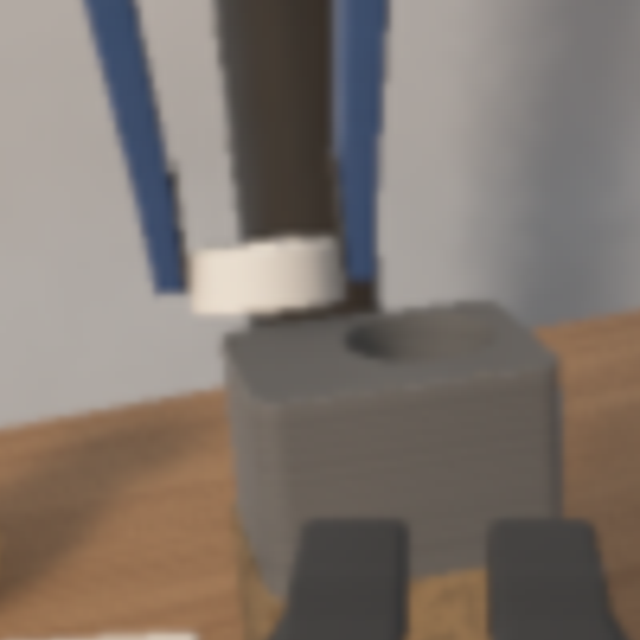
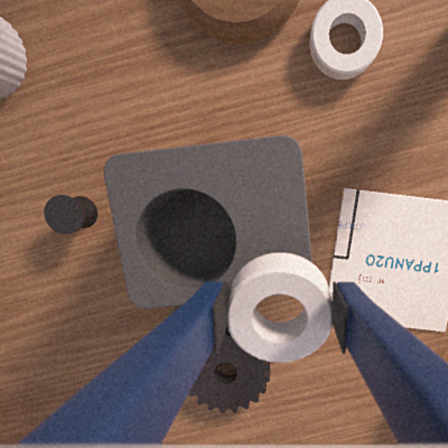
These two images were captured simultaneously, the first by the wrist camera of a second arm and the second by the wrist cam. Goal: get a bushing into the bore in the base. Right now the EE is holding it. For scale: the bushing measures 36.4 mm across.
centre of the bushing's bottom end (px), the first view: (268, 304)
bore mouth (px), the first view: (420, 336)
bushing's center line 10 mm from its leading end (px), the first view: (263, 262)
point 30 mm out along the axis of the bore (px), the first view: (414, 209)
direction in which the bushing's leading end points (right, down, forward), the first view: [0.08, 0.98, 0.18]
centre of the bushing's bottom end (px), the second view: (280, 299)
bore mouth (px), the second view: (186, 240)
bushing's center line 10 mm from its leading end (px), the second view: (279, 313)
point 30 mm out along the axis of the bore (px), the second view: (165, 252)
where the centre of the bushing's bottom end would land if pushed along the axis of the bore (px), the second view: (280, 296)
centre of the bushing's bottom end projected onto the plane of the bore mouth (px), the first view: (269, 324)

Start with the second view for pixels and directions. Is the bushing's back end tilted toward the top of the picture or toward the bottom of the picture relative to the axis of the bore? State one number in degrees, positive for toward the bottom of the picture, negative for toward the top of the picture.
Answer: 12

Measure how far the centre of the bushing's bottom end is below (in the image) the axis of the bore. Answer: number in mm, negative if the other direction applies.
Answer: 20.9

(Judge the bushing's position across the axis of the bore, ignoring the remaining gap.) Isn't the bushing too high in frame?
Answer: No

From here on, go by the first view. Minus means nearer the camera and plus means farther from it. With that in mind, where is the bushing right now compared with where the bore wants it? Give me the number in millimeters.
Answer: +18.0 mm

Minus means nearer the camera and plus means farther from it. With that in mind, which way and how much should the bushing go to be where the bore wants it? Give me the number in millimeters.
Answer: -18.0 mm
